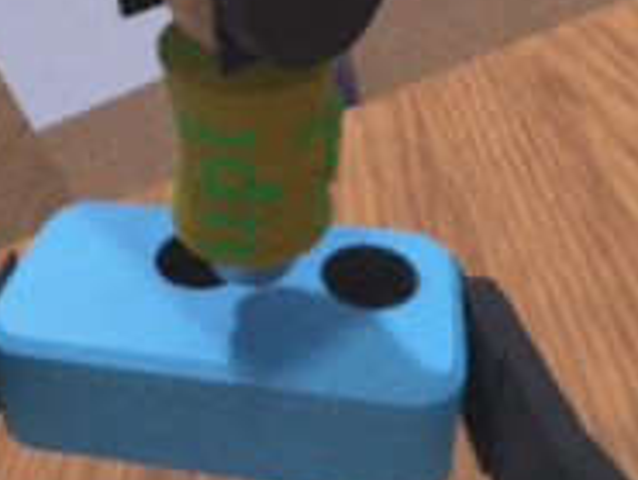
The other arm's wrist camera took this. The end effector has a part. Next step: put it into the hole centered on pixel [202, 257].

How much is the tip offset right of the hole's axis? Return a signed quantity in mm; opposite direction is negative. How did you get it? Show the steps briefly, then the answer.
Tip at (252, 253), hole at (202, 257)
Gap along the axis ≈ 5.7 mm
Pushed straight in, it lands at (252, 292)
Its miss has a component of 49.8 px right
Scale that way ≈ 8.23 px/mm
Offset = 49.8 / 8.23 = 6.1 mm
=> 6.1

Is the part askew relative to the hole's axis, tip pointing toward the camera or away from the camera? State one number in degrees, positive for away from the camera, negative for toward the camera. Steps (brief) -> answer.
Tip at (252, 253)
20 mm back along its center line: (250, 113)
If it were straight, that would be at (251, 100)
The difference has a component of 11.3 px toward the camera
At about 4.67 px/mm, that's 11.3 / 4.67 = 2.4 mm
Its rear end leans asin(2.4 / 20) = 7° that way, so its tip points away from the camera
=> 7

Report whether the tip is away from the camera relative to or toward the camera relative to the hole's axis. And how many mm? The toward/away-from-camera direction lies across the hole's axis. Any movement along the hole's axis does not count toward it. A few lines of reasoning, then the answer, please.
Tip at (252, 253), hole at (202, 257)
Gap along the axis ≈ 5.7 mm
Pushed straight in, it lands at (252, 292)
Its miss has a component of 37.0 px toward the camera
Scale that way ≈ 5.46 px/mm
Offset = 37.0 / 5.46 = 6.8 mm
=> Toward, 6.8 mm
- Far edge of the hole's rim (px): (202, 227)
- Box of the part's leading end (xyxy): [209, 223, 296, 287]
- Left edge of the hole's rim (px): (154, 258)
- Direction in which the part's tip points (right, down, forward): [0.01, 0.85, 0.53]
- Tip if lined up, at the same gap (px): (200, 219)
